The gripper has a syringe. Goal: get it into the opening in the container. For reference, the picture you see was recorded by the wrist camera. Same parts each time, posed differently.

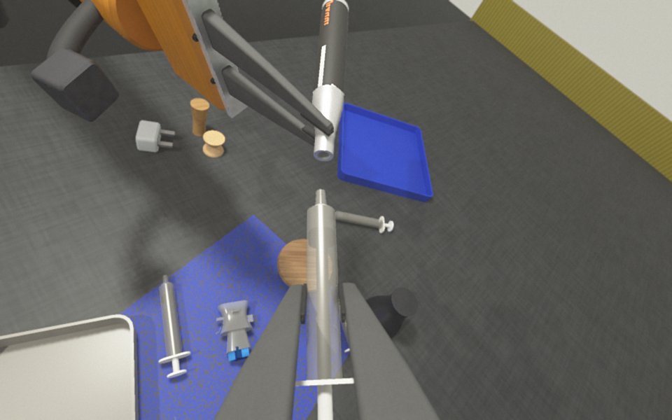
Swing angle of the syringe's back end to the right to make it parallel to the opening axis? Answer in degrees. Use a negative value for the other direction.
-5
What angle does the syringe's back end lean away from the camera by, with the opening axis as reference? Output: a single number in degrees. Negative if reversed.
-4

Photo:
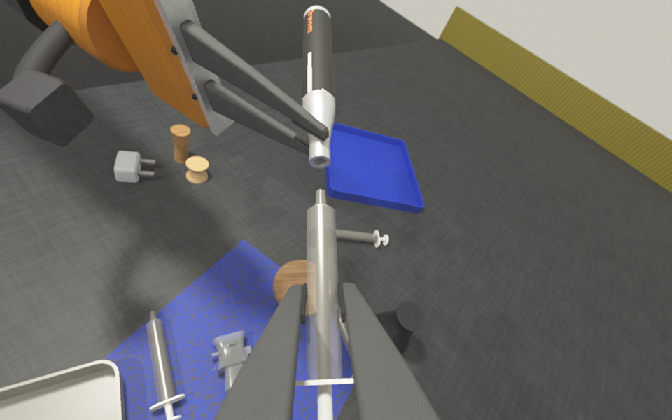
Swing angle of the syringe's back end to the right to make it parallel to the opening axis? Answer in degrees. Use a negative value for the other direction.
0
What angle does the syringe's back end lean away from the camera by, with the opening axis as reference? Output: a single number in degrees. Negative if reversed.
0

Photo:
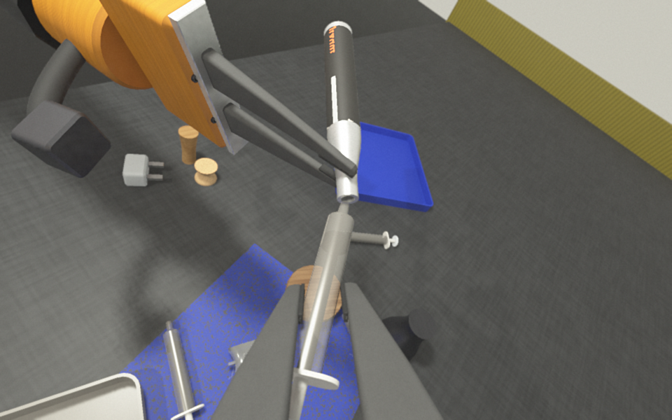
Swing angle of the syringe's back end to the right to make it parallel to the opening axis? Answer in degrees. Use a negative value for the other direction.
13
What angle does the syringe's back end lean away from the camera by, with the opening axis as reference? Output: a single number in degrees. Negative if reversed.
-16
